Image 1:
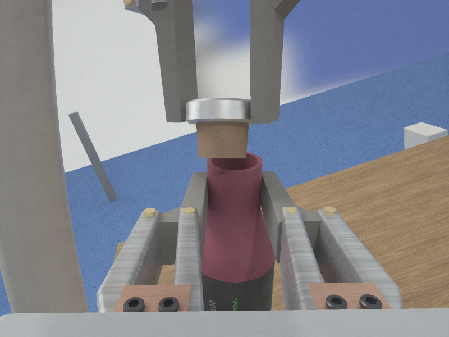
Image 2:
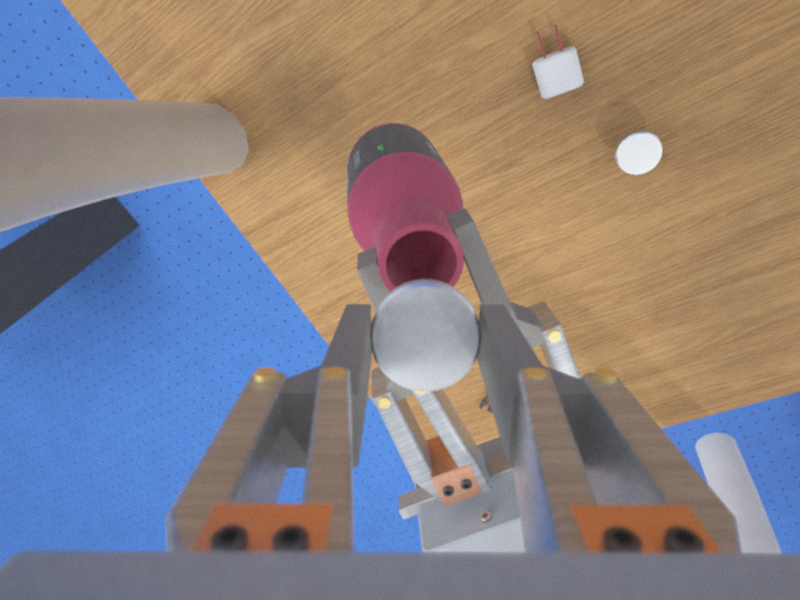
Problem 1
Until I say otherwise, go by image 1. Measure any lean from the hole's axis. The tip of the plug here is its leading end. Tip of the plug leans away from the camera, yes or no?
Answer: No

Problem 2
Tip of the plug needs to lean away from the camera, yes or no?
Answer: Yes

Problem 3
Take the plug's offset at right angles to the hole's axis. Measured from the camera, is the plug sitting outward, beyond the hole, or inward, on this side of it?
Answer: Inward

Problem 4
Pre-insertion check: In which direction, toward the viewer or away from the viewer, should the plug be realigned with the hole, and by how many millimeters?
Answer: Away from the viewer, 16.6 mm

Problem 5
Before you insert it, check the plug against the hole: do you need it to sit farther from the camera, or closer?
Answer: Farther

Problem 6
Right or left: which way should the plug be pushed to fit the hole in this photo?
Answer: It should be pushed to the right.

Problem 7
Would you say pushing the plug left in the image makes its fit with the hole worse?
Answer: Yes

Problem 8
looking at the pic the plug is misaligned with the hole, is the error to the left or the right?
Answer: to the left
